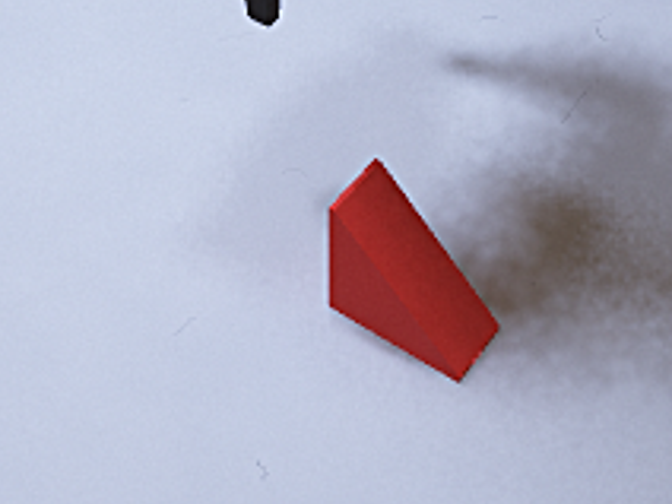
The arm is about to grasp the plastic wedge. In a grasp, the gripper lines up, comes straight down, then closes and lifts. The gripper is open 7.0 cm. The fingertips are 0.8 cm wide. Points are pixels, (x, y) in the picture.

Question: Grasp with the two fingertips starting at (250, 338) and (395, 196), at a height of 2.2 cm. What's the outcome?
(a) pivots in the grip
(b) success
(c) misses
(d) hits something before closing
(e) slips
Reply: b
